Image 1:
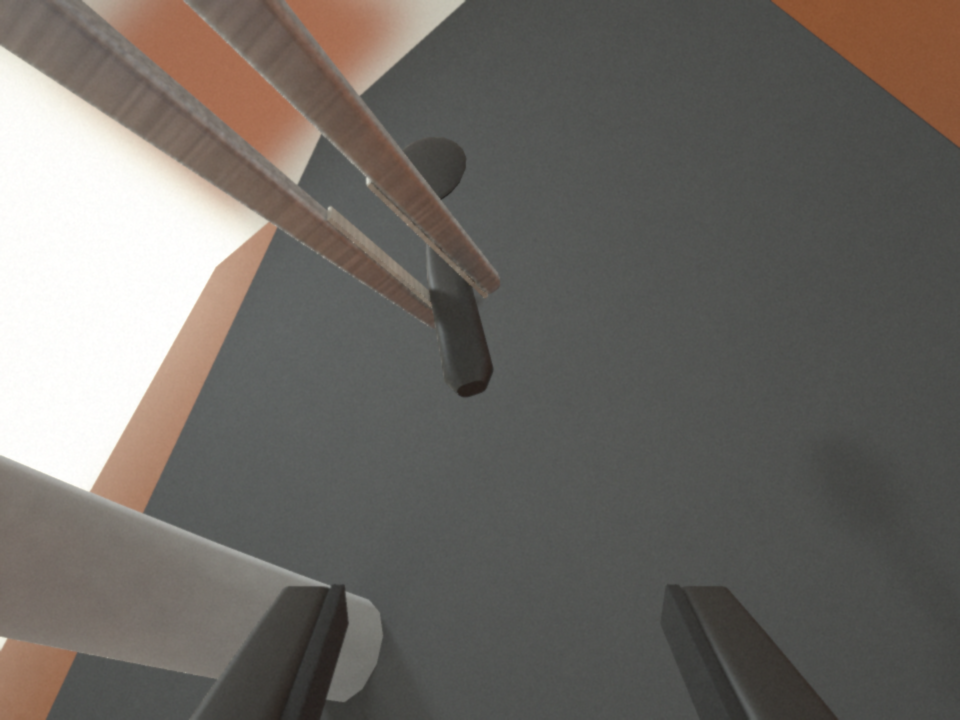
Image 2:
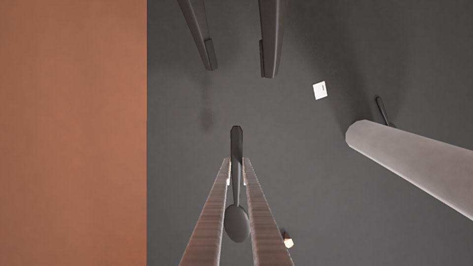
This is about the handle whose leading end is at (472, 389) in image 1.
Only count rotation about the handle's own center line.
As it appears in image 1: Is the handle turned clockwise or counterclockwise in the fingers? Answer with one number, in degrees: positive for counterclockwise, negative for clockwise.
-19
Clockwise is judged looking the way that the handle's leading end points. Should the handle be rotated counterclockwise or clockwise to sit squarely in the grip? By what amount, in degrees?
19 degrees clockwise
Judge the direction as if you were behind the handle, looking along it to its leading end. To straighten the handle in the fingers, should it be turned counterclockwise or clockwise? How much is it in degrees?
19 degrees clockwise
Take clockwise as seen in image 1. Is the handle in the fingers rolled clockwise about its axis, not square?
Yes
